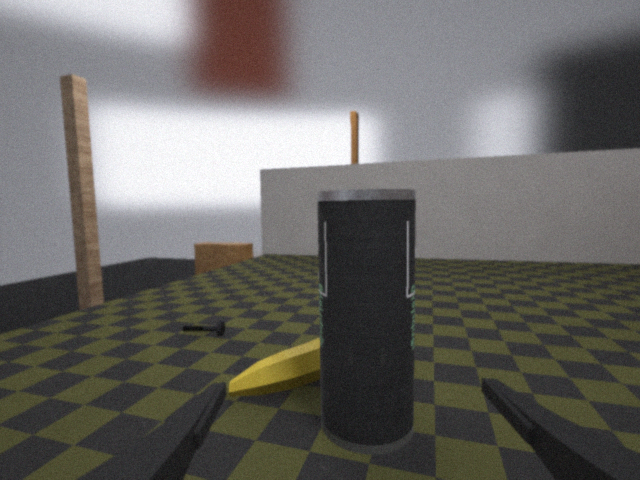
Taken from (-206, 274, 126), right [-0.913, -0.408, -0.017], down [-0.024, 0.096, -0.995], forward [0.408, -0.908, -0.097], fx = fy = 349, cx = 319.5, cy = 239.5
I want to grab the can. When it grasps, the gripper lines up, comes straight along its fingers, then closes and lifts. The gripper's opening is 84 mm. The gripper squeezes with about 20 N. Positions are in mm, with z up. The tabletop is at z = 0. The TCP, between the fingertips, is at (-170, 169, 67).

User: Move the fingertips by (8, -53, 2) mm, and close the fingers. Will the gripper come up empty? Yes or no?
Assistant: Yes
